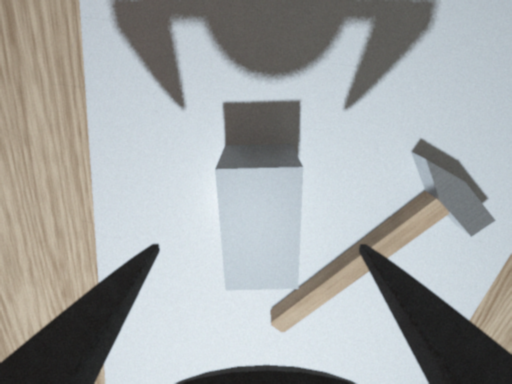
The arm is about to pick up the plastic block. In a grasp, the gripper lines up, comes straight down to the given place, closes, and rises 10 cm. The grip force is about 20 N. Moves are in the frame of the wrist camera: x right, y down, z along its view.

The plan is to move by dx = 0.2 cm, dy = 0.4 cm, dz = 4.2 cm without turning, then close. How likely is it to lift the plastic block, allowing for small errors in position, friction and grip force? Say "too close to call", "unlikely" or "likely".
unlikely
